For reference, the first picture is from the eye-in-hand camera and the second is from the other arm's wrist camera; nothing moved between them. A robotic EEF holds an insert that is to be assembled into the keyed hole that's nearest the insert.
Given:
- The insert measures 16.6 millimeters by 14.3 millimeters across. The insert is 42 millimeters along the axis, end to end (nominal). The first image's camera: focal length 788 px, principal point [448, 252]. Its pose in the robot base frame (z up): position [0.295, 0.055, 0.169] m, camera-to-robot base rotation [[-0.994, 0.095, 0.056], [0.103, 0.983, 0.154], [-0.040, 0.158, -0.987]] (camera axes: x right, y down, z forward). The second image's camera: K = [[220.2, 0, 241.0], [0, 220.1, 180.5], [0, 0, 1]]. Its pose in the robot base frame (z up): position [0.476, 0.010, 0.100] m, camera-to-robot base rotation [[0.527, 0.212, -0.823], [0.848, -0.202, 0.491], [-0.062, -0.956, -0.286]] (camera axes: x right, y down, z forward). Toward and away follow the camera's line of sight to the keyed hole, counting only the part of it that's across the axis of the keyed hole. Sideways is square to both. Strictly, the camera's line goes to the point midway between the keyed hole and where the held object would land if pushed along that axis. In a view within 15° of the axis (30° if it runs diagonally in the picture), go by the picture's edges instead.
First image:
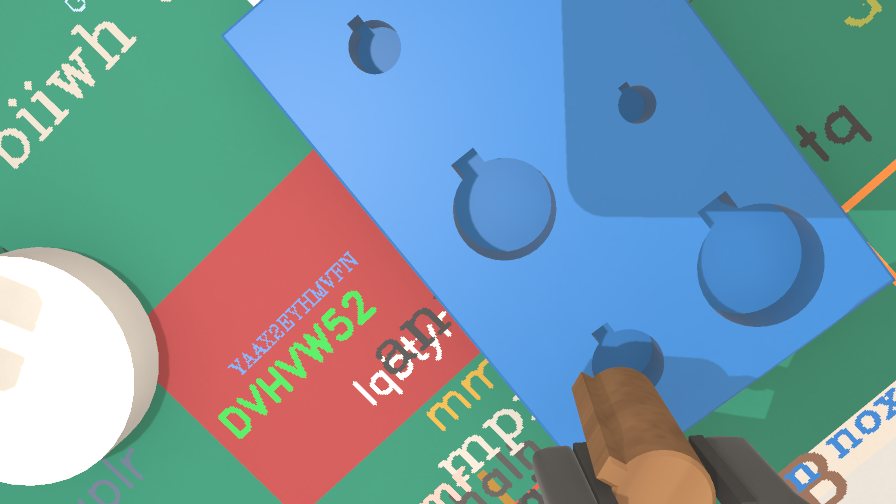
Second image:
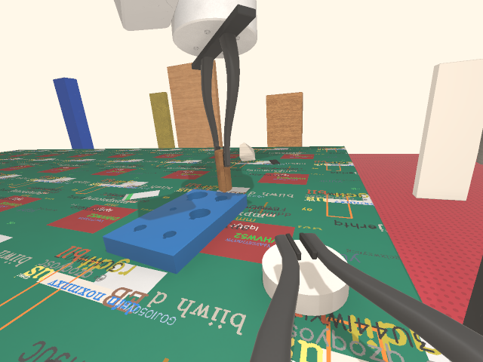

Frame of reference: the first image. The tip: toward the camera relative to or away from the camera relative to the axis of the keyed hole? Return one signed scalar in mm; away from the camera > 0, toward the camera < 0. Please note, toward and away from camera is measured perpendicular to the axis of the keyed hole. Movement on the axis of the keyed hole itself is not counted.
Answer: 2.3
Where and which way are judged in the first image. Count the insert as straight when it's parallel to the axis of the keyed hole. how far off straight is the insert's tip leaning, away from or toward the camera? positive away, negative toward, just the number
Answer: +2°
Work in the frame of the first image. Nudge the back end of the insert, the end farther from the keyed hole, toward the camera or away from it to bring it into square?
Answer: Away from it
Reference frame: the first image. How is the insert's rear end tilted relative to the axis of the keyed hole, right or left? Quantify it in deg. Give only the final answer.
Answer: Left, 1 deg
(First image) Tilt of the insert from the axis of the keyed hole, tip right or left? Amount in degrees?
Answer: Right, 1 deg
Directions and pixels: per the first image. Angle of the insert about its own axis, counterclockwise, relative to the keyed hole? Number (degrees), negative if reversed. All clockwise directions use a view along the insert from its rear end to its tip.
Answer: 23
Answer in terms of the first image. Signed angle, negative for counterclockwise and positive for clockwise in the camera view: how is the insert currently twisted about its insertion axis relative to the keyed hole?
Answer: -23°
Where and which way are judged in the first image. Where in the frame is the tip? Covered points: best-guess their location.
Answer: [619, 402]
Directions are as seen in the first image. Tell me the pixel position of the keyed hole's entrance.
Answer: [627, 364]
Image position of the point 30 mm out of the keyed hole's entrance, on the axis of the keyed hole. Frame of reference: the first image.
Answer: [661, 418]
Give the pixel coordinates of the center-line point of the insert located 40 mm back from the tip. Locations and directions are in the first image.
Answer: [660, 494]
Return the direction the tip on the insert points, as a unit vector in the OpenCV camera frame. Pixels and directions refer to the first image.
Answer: [0.07, -0.13, 0.99]
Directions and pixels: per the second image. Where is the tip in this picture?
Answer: [225, 189]
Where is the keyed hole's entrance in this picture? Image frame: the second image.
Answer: [221, 198]
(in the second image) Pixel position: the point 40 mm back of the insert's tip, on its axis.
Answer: [221, 152]
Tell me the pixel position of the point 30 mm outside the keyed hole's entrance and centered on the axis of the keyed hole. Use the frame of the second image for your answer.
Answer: [218, 171]
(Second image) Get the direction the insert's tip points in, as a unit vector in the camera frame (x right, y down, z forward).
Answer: [0.07, 0.94, 0.32]
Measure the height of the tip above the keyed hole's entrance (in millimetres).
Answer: 10.0 mm
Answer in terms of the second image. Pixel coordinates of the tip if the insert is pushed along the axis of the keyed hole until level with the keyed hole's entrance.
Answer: [226, 198]
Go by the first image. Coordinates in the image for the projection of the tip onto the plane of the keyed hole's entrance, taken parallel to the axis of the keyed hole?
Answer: [610, 385]
